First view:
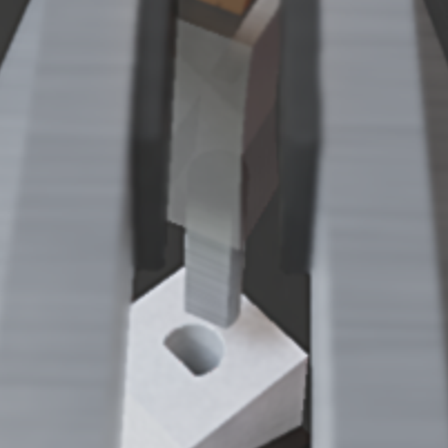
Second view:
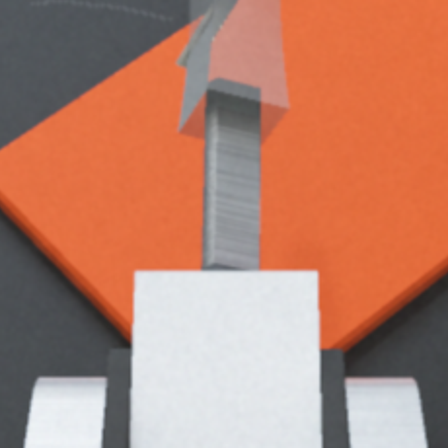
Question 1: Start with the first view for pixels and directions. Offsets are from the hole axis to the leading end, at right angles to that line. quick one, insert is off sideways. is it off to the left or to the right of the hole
to the right

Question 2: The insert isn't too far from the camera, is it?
Yes, it is.

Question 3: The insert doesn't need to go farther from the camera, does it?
No, it doesn't.

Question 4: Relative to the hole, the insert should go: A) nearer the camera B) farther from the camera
A

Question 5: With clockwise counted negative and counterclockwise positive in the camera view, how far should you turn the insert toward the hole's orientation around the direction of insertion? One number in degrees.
-22°
